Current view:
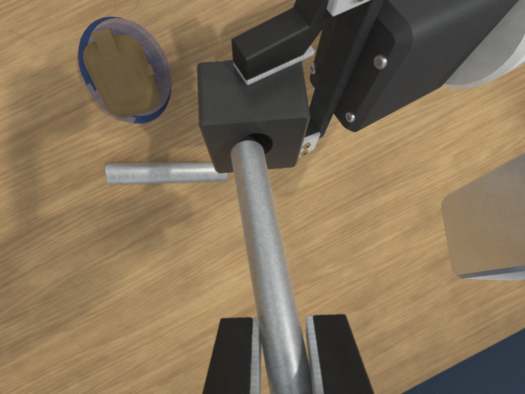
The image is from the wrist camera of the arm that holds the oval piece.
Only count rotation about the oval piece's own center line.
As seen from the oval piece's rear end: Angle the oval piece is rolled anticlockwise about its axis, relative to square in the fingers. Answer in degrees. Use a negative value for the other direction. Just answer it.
1
